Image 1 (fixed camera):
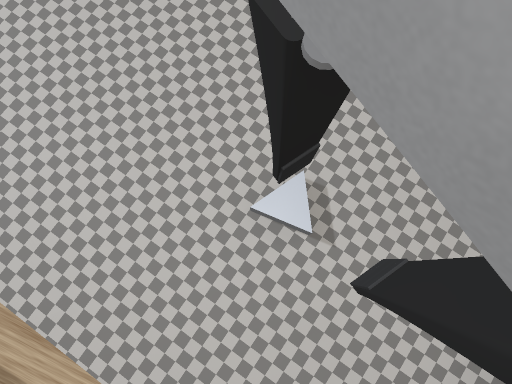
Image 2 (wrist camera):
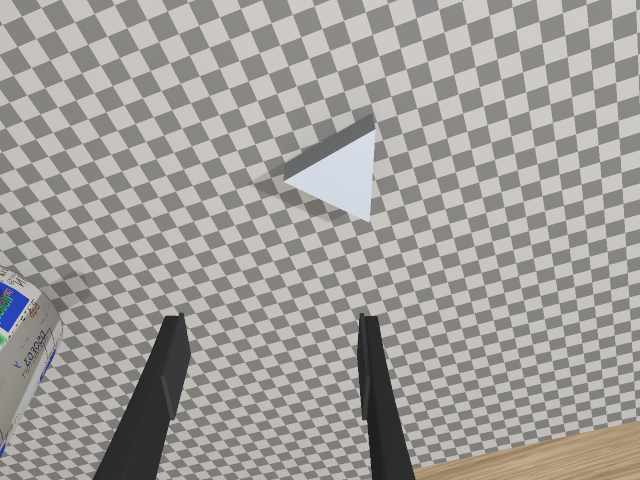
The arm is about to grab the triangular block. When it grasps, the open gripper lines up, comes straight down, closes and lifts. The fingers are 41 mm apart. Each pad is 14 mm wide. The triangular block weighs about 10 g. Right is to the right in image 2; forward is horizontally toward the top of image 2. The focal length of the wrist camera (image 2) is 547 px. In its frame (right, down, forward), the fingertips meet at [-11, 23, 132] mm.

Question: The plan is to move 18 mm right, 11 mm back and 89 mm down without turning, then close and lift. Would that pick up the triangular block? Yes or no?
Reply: No
